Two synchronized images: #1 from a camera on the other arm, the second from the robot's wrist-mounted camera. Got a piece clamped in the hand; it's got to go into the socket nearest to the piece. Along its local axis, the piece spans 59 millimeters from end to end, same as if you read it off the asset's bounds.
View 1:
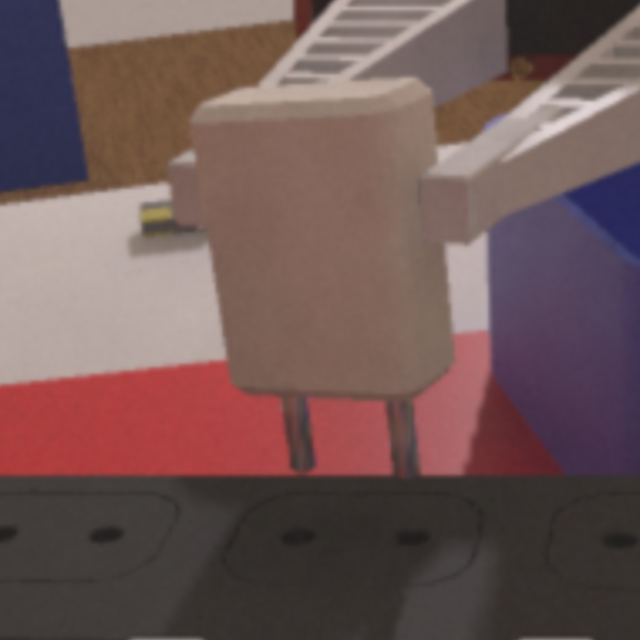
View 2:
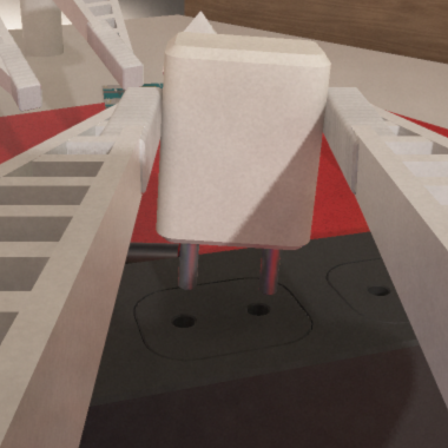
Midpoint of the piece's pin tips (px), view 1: (354, 472)
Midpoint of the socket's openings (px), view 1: (354, 536)
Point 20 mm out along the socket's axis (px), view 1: (344, 423)
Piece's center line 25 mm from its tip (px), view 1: (335, 322)
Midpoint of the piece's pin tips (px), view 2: (227, 288)
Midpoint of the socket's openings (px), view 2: (221, 314)
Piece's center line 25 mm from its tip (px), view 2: (235, 191)
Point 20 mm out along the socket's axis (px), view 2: (221, 239)
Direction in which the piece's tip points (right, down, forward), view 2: [-0.07, 0.95, 0.31]
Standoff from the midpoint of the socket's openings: 9.4 mm
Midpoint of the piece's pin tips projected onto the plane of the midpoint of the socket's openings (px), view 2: (227, 324)
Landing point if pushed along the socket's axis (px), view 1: (358, 524)

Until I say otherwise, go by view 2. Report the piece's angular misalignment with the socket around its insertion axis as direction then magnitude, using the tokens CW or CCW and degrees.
CW 17

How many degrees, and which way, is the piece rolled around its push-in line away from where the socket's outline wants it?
17° clockwise.

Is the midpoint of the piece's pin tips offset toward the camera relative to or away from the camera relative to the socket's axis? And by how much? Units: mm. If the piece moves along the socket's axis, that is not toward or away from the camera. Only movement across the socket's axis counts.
4.3 mm toward

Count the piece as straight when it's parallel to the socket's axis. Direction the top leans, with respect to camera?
Toward the camera.

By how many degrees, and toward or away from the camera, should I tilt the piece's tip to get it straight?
3 degrees, toward the camera.
